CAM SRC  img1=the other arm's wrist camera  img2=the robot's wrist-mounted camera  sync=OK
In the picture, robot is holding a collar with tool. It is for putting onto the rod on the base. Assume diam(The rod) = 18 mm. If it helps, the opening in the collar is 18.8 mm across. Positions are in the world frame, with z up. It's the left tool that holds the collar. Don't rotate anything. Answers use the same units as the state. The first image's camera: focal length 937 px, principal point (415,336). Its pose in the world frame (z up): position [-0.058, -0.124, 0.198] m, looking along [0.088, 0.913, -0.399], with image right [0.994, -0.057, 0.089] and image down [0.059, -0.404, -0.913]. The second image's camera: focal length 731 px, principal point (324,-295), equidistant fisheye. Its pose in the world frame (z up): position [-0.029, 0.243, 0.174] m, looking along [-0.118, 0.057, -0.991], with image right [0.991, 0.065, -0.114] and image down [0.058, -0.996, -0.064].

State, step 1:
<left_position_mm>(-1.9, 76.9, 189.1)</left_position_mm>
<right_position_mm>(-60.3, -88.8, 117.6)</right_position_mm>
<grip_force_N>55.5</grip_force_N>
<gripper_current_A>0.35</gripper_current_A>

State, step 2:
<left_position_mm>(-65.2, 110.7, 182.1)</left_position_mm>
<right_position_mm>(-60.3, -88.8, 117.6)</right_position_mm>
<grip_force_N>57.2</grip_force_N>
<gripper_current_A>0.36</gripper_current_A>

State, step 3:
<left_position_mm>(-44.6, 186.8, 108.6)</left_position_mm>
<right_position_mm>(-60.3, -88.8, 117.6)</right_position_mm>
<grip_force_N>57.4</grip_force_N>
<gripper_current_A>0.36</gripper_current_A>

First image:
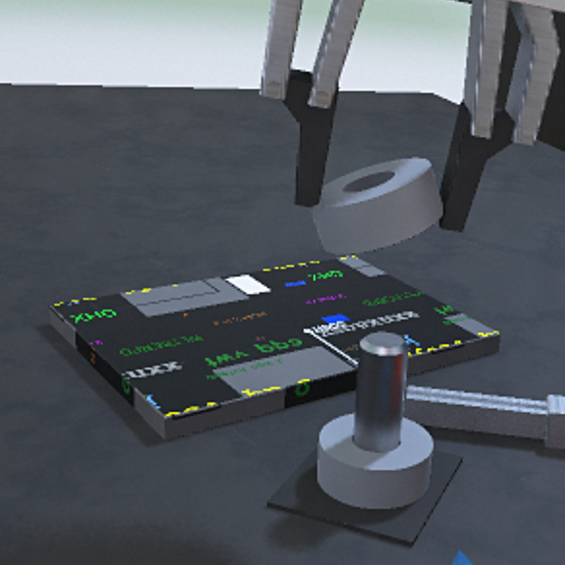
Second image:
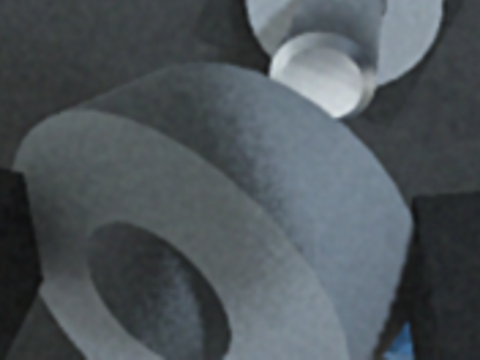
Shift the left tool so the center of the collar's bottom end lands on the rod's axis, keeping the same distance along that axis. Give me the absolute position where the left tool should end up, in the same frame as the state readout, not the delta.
(-41.0, 186.9, 108.6)
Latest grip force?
57.4 N
